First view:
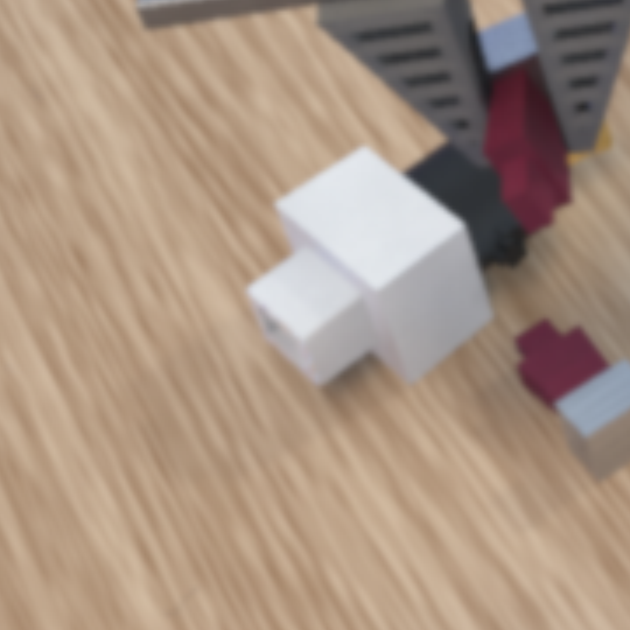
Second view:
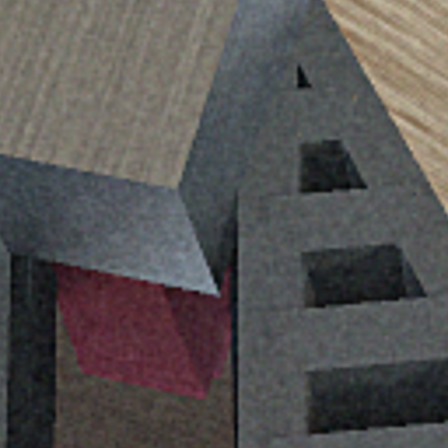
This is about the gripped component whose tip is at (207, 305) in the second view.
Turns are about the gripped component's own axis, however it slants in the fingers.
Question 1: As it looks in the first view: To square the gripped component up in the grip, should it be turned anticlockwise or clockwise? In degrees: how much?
18° clockwise
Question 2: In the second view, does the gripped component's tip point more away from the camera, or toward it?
Away
